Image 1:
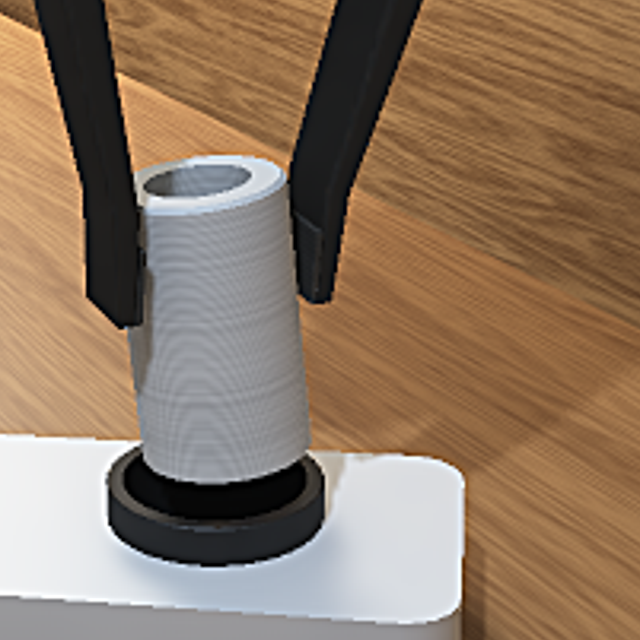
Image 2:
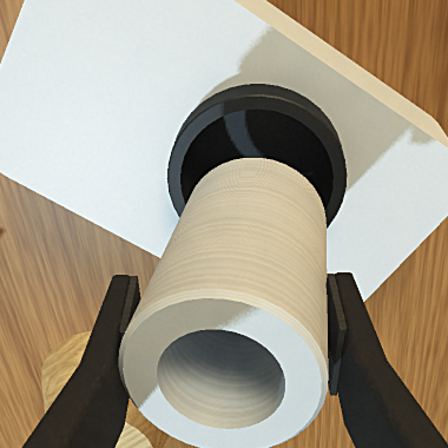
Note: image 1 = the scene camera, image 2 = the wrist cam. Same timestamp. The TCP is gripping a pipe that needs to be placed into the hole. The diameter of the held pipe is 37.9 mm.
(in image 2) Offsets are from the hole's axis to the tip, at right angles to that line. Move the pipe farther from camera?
No
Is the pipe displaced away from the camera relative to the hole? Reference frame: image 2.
Yes
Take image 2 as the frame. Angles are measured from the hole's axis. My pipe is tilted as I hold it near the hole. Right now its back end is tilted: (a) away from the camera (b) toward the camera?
b
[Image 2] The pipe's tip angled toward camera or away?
away
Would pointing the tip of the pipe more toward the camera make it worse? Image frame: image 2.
No
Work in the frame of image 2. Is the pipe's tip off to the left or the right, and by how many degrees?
The right, 4°
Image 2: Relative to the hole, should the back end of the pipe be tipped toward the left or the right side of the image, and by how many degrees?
Toward the right side, 4 degrees
